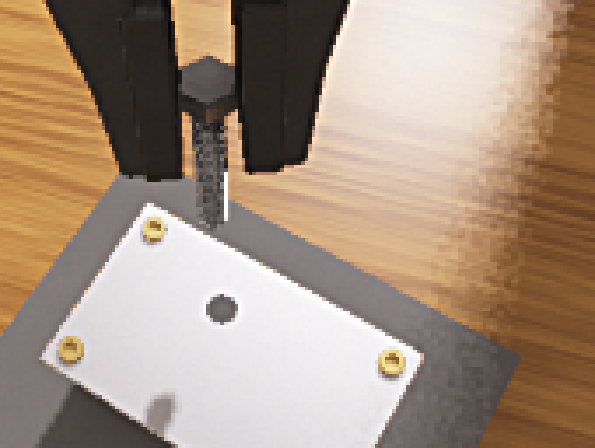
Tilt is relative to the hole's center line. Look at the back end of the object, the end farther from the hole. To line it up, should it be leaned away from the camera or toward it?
Toward it
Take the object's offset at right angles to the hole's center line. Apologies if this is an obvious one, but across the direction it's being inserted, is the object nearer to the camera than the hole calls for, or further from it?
further
